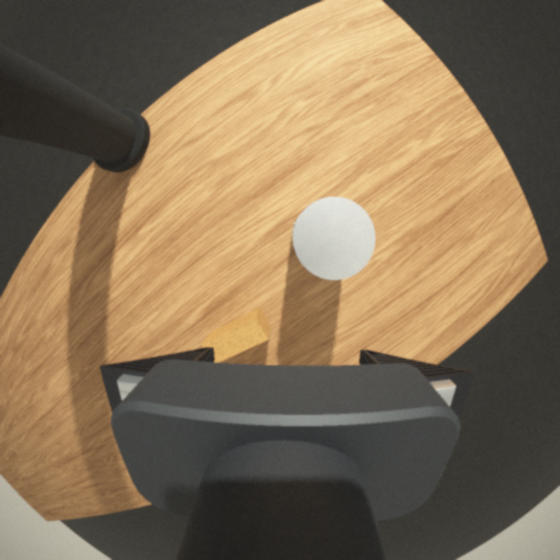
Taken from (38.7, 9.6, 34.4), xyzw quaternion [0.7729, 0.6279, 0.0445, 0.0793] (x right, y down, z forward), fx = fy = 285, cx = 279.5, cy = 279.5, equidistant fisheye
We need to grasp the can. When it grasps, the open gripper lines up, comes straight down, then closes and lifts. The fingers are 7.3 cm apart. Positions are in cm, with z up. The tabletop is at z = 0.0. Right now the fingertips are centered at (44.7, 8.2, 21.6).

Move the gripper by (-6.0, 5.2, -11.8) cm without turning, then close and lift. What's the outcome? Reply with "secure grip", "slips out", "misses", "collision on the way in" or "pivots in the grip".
secure grip
